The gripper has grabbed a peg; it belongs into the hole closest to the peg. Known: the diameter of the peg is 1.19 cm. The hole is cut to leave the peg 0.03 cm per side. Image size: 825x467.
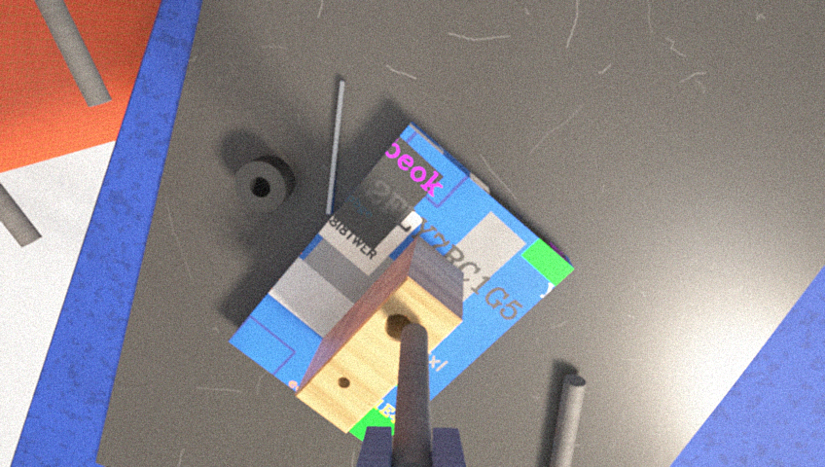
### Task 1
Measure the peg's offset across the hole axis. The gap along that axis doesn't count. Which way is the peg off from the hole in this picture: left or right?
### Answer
right

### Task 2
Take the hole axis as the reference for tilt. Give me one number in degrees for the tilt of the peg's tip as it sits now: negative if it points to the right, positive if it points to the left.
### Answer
+4°

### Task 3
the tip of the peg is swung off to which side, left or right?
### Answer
left

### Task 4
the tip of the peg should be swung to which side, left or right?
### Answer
right

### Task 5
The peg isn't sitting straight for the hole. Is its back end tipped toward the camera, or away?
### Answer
Toward
